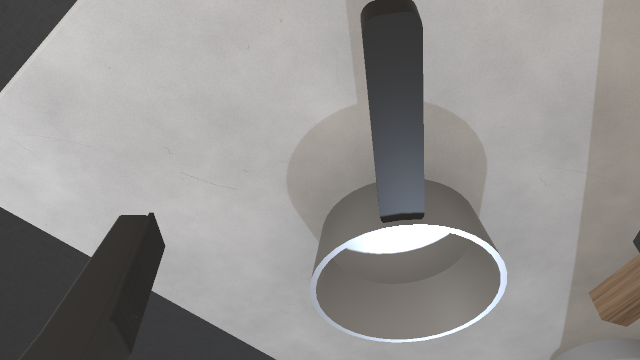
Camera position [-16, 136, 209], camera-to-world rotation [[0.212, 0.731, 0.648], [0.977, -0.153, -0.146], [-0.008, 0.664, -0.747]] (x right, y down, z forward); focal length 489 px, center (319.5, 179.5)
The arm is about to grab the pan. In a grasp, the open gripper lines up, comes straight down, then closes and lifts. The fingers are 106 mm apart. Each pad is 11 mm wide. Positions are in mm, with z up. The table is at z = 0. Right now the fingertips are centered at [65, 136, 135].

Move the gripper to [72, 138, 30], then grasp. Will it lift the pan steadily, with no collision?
No
